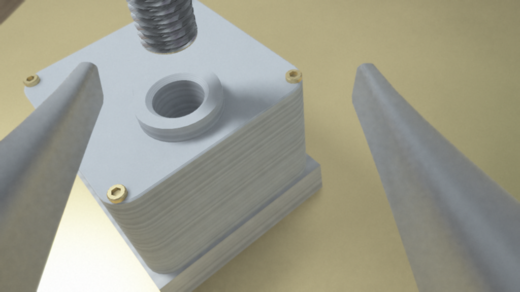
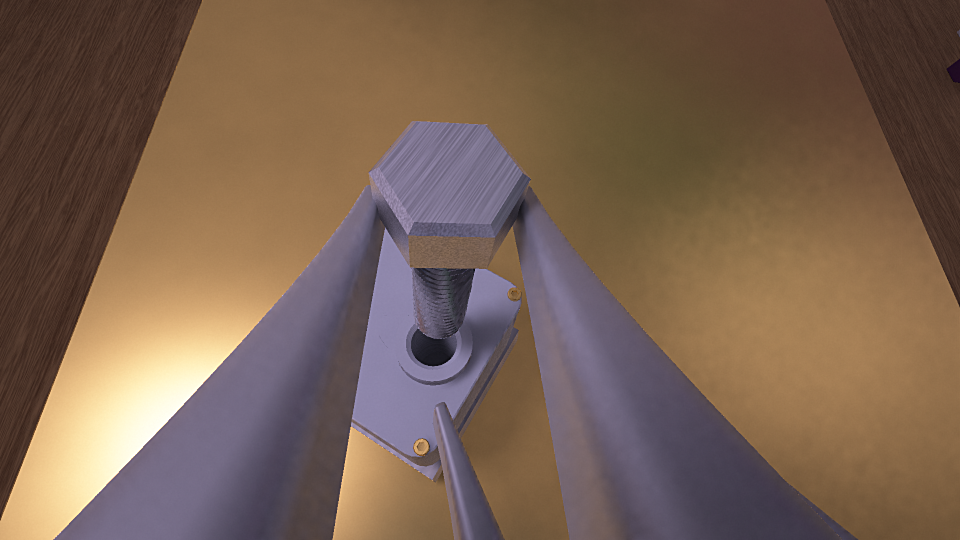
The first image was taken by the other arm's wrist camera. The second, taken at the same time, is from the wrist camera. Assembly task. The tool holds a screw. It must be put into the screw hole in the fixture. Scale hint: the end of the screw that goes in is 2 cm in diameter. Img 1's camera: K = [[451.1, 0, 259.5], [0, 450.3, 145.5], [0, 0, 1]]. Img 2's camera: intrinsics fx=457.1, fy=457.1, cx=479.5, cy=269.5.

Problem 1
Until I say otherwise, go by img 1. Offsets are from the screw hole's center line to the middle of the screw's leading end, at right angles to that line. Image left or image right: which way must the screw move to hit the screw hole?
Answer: Image left
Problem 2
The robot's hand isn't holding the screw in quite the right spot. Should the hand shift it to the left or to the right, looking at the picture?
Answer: It should shift it to the left.
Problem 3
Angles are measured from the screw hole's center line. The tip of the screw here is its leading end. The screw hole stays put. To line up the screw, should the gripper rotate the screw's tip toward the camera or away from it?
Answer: Rotate the tip 2° toward the camera.
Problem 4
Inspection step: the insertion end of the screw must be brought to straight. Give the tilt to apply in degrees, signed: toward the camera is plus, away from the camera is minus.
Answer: 2°
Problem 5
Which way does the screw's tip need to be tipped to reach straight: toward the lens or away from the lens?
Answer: Toward the lens, by 2°.
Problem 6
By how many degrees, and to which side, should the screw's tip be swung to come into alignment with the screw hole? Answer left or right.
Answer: 2 degrees, right
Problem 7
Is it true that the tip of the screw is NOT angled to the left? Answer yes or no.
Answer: no
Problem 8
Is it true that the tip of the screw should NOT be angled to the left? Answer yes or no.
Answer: yes
